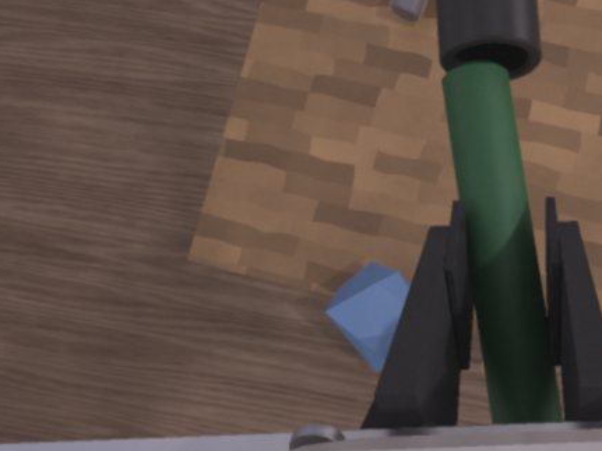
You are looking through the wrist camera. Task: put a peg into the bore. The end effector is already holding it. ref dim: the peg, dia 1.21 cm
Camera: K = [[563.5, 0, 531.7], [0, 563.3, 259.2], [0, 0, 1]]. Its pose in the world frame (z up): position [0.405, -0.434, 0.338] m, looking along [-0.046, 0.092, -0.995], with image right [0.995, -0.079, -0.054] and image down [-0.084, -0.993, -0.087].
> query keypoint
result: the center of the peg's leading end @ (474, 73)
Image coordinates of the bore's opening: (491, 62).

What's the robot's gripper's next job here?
Swing the peg's back end 4 deg left, pivoting on its tip. Shift the peg 3 mm right and 3 mm toward the camera. Then slide it straight in.
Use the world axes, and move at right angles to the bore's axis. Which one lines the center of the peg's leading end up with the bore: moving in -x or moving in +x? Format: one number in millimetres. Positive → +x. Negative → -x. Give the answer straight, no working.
3
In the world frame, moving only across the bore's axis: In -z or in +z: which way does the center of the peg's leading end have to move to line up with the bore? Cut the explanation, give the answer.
+z
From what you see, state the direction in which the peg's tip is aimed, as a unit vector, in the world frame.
[-0.08, 1.00, 0.00]
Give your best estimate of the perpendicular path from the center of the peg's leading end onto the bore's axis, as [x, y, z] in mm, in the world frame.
[3.4, 0.0, 2.4]
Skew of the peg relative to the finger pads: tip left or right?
left
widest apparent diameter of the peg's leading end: 56 px
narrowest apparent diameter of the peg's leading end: 24 px
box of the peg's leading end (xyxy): [446, 60, 502, 85]
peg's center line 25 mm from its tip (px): (495, 209)
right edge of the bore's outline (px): (528, 60)
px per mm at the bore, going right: 5.7
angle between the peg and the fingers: 45 deg
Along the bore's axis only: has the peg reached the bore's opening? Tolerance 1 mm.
yes
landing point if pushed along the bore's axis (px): (474, 70)
